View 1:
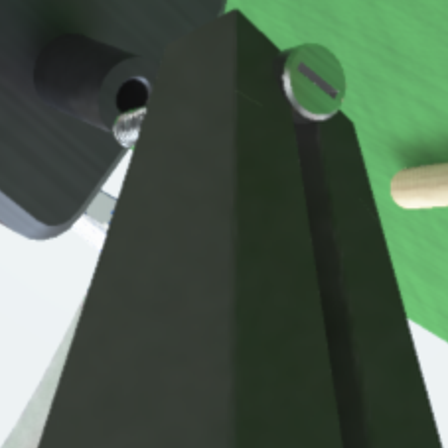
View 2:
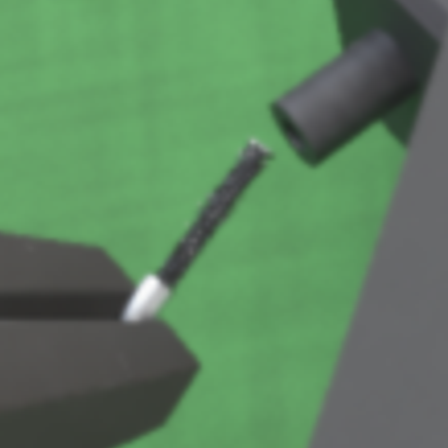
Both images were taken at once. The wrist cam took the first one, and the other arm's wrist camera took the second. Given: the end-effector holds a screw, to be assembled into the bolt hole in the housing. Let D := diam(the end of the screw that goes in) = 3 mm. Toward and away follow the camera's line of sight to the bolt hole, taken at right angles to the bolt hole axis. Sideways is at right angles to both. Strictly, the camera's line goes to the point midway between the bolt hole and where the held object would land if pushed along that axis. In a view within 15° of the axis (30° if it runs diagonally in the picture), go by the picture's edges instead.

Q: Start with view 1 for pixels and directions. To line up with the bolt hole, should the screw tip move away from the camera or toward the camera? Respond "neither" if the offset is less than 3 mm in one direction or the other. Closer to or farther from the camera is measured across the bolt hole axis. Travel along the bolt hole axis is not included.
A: neither
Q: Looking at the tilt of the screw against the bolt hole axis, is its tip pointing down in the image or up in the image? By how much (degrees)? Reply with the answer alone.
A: down, 19°
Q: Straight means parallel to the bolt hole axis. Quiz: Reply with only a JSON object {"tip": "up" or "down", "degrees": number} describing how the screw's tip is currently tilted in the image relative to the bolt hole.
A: {"tip": "down", "degrees": 19}
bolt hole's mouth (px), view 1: (133, 97)
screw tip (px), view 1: (127, 129)
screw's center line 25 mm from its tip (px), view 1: (307, 83)
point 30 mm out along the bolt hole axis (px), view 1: (348, 181)
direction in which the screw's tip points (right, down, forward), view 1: [-0.58, 0.21, 0.79]
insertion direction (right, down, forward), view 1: [-0.58, -0.15, 0.80]
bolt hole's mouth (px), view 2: (293, 135)
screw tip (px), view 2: (262, 146)
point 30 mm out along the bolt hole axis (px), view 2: (2, 348)
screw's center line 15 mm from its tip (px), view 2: (154, 293)
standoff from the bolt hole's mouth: 3 mm
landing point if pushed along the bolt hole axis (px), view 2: (295, 123)
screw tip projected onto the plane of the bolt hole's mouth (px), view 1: (106, 120)
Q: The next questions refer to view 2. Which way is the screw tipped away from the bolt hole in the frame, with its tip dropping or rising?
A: rising
